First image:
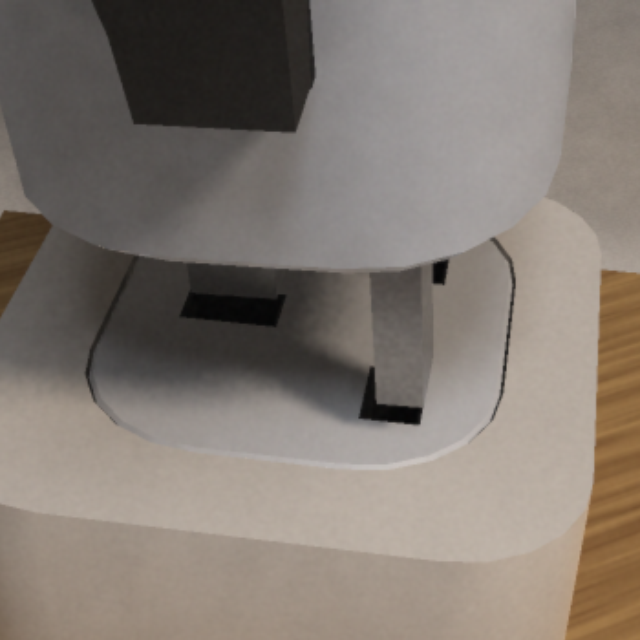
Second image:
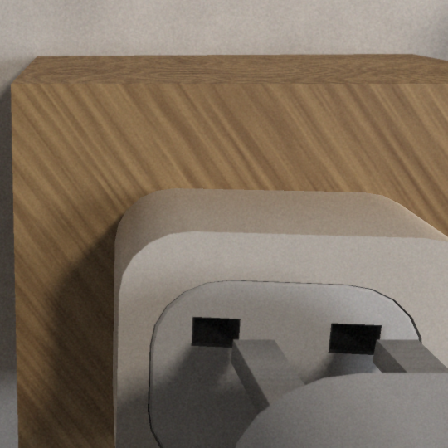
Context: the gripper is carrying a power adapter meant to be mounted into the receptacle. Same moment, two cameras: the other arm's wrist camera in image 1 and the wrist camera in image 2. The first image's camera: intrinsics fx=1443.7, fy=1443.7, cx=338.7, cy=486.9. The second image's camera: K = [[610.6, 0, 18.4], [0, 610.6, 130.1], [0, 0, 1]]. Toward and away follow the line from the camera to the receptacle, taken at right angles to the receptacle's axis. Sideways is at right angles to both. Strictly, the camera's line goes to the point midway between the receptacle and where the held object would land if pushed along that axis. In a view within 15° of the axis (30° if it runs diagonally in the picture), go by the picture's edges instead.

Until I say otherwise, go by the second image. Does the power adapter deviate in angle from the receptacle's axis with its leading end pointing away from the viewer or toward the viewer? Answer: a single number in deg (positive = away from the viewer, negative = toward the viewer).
-6
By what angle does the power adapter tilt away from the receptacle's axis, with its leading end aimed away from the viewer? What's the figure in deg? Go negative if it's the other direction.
-6
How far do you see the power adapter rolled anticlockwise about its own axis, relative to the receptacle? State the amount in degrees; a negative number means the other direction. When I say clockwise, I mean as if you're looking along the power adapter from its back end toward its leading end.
-1
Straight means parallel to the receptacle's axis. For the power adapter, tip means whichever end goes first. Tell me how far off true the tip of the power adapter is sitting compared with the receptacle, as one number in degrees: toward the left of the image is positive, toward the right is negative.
5°
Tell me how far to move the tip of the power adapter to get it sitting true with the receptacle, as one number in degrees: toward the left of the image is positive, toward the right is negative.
-5°
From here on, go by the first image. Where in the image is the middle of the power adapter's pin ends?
(319, 291)
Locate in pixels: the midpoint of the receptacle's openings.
(310, 313)
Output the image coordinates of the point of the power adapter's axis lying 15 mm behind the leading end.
(307, 154)
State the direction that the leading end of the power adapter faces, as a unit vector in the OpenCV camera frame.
[0.06, 0.66, 0.75]
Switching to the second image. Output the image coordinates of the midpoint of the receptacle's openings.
(279, 386)
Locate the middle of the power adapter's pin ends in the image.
(314, 400)
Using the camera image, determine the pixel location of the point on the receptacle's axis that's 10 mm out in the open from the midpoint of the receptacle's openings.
(298, 427)
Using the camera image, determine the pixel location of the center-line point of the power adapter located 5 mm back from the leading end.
(329, 423)
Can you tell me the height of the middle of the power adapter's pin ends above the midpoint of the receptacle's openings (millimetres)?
5.2 mm
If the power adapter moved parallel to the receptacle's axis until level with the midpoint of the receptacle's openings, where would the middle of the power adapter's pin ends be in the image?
(303, 380)
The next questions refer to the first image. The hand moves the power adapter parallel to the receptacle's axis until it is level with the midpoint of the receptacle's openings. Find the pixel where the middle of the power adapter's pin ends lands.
(318, 337)
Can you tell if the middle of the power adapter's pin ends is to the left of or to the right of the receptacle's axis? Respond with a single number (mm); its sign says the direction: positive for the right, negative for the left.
0.8
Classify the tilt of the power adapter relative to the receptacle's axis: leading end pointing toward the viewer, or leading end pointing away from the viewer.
Away
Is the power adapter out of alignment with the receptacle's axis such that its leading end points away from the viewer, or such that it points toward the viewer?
Away
